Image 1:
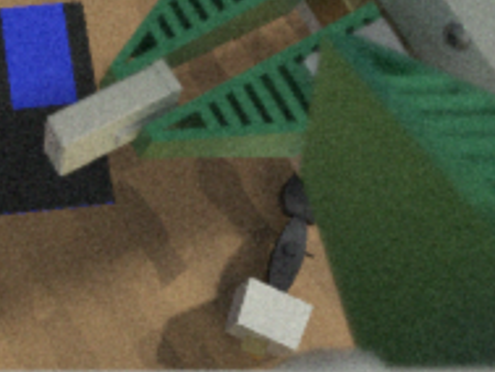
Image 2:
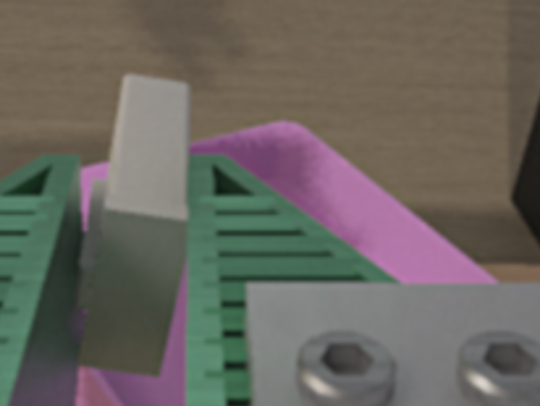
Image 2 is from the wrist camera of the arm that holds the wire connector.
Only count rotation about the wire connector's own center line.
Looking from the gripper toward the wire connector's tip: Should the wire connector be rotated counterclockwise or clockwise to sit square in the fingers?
Counterclockwise
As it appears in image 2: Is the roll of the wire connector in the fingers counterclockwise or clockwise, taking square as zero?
Clockwise
